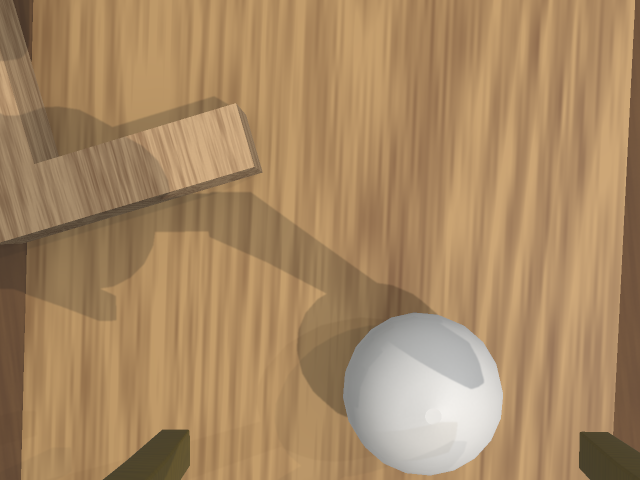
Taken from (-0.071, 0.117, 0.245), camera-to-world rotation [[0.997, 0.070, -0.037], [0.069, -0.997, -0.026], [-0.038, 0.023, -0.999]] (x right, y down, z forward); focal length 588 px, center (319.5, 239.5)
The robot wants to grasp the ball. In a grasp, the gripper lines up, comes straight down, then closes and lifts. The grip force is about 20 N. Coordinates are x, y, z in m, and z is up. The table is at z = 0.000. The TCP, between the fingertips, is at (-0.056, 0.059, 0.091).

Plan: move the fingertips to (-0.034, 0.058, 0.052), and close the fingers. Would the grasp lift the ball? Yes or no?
No
